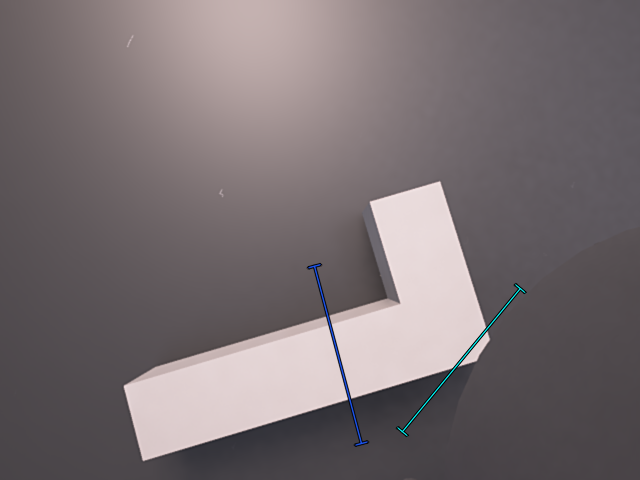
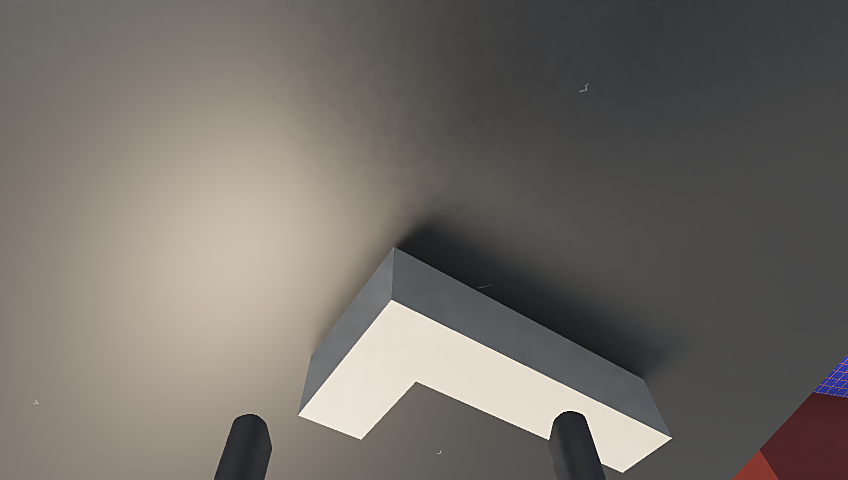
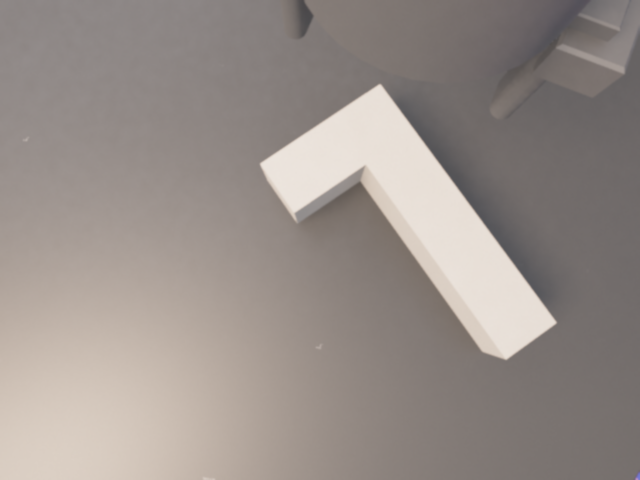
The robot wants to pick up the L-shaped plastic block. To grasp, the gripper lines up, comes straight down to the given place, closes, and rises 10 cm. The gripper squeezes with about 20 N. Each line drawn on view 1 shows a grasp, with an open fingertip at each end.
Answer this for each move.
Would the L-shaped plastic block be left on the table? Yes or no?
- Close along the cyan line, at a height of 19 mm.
Yes
